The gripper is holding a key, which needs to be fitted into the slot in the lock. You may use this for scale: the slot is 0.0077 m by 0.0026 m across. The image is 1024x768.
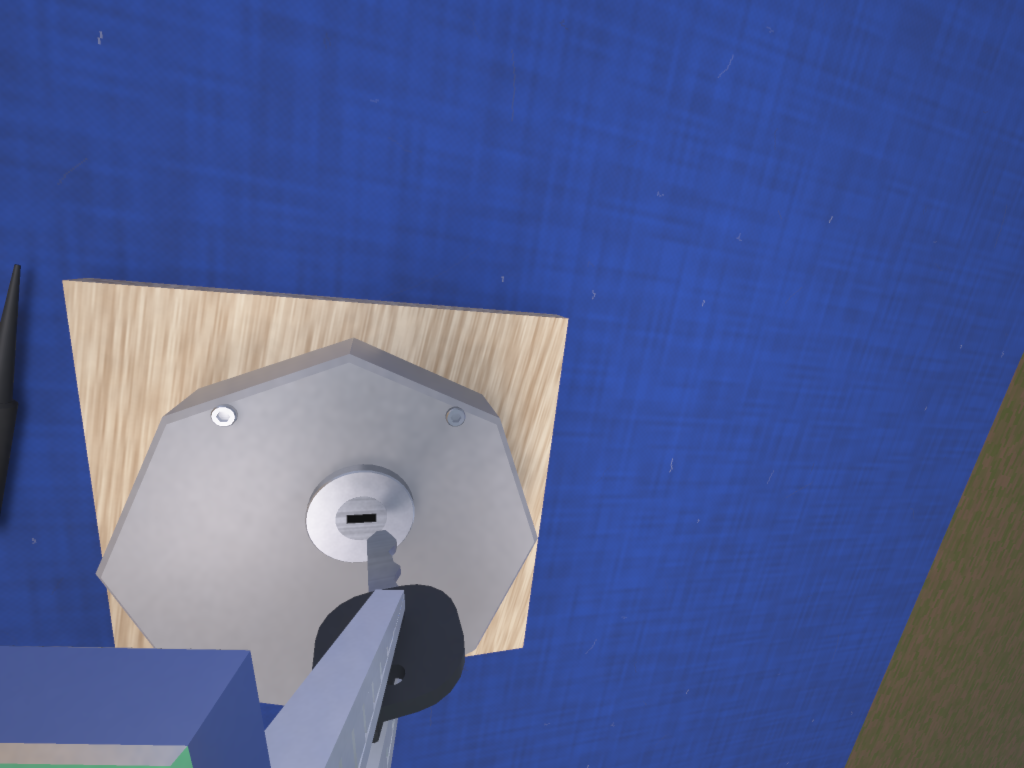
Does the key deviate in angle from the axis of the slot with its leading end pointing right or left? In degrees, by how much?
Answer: left, 2°
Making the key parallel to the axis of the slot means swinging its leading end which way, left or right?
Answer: right
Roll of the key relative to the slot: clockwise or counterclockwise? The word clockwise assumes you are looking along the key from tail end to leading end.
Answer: counterclockwise
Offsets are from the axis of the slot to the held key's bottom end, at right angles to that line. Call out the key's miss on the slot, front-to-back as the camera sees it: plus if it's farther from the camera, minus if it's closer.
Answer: +1.3 mm
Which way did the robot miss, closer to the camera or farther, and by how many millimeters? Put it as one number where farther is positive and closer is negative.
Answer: +1.3 mm
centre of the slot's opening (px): [361, 518]
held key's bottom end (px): [381, 534]
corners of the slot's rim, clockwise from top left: [346, 515], [376, 513], [376, 521], [346, 523]
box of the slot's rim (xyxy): [346, 513, 376, 523]
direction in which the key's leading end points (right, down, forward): [-0.31, -0.28, 0.91]
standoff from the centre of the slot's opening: 6.2 mm
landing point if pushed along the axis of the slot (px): [381, 521]
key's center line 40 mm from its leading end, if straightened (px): [384, 662]
